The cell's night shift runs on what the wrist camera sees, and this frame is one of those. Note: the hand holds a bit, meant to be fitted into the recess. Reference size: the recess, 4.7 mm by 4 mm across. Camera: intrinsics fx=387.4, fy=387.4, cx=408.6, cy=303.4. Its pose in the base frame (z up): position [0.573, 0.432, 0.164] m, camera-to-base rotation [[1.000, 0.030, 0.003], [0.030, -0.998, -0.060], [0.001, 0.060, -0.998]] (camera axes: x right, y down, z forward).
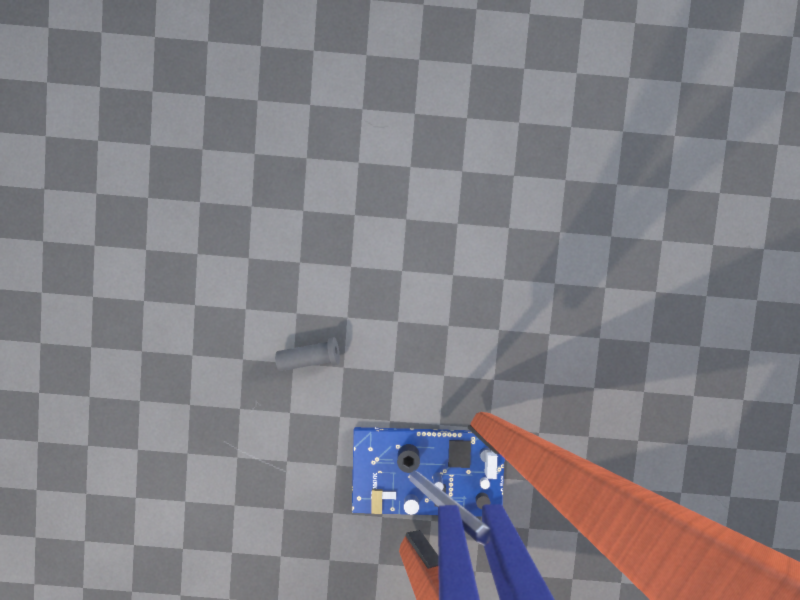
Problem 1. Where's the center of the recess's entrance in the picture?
[408, 461]

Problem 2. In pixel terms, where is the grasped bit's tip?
[414, 476]

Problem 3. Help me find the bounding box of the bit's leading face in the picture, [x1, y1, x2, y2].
[409, 470, 419, 482]

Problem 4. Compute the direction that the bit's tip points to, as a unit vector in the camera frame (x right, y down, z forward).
[-0.27, 0.18, 0.95]

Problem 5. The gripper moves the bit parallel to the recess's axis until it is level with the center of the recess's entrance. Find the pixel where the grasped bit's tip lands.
[413, 462]

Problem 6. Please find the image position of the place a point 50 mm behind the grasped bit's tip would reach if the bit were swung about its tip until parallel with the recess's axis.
[417, 583]

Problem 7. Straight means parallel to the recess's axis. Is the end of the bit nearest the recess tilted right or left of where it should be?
left

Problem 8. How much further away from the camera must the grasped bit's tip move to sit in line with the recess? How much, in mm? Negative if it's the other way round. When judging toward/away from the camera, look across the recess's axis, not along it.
-0.3

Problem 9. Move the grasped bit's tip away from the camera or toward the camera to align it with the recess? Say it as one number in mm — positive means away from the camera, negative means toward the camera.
-0.3

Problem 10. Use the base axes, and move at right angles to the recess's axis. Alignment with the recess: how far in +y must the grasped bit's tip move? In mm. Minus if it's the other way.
0.3

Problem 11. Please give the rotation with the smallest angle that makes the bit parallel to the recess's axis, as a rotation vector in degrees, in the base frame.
[14, -16, 0]

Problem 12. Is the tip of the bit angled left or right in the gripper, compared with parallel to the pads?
left

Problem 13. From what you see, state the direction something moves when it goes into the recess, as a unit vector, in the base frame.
[0.00, 0.00, -1.00]

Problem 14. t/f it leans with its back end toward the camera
true

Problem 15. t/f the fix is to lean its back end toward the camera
false

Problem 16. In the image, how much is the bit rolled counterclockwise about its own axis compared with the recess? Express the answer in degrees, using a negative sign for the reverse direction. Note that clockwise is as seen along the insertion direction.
2.4

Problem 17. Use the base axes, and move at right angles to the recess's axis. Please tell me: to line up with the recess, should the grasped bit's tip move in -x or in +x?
-x
